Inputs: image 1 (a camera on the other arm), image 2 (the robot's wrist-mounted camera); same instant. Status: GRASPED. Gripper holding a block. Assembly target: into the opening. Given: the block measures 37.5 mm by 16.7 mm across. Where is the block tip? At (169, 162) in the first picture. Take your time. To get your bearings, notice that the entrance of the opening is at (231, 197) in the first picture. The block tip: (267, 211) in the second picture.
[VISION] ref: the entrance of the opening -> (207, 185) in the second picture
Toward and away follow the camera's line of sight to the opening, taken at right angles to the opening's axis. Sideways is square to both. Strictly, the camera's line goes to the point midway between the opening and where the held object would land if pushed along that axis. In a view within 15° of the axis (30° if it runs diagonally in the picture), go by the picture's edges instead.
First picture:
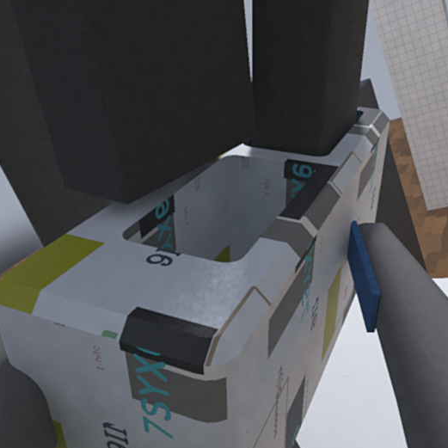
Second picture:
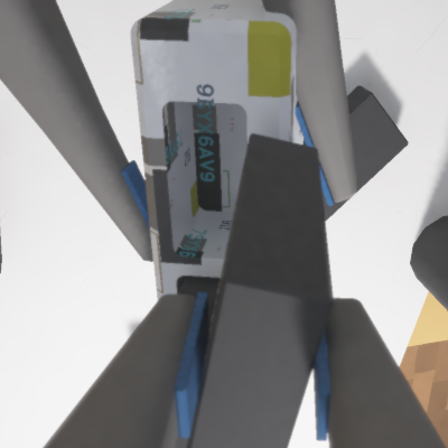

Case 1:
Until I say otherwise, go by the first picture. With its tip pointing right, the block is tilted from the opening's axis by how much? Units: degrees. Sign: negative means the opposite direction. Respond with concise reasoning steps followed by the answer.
Tip at (169, 162)
20 mm back along its center line: (149, 54)
If it were straight, that would be at (160, 54)
The difference has a component of 10.9 px left
At about 5.77 px/mm, that's 10.9 / 5.77 = 1.9 mm
Its tail end leans asin(1.9 / 20) = 5° that way, so its tip points right
=> +5

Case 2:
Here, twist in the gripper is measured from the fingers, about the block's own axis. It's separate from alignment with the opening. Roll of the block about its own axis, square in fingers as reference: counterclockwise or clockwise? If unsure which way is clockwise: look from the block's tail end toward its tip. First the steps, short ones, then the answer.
Across its tip, its midline runs from (97, 197) to (224, 135)
Square in the fingers, that would run from (114, 199) to (210, 133)
So it's rolled about 12° clockwise
=> clockwise

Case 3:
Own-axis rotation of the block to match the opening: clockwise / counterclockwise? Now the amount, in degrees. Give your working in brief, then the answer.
Across its tip, its midline runs from (97, 197) to (224, 135)
Matched to the opening, that would run from (114, 199) to (210, 133)
So it's rolled about 12° clockwise
=> 12° counterclockwise

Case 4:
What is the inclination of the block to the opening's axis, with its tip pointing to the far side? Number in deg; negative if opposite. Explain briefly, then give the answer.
If it were straight, the block would be seen about 69° from end-on
It's seen about 71° from end-on
Its tail end leans 71 - 69 = 2° to the far side, so its tip points to the near side
=> -2

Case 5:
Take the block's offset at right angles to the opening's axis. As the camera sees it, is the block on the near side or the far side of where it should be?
the far side

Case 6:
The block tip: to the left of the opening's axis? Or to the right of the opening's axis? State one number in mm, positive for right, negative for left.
-11.3
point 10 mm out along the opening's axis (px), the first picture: (230, 144)
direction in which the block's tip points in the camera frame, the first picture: [0.08, 0.87, 0.49]
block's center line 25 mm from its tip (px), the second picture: (264, 255)
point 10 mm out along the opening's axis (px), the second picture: (199, 200)
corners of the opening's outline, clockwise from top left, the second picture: (161, 100), (246, 104), (248, 260), (173, 256)
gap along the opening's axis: 2.5 mm
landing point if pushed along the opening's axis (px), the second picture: (269, 207)
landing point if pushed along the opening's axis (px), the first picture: (170, 174)

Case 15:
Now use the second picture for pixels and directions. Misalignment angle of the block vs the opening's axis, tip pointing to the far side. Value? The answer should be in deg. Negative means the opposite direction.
+3

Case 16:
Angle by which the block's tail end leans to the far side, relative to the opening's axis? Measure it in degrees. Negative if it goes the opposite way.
-3
